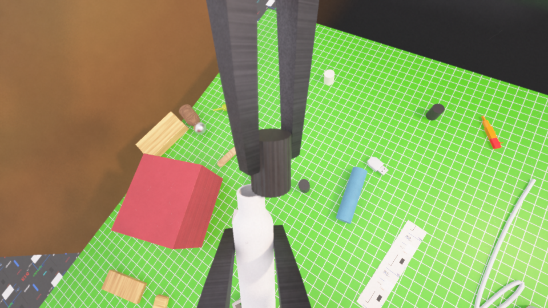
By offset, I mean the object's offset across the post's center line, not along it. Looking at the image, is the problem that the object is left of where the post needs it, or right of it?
It's right of it.
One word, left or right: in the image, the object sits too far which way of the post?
right
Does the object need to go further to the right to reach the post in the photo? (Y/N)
N
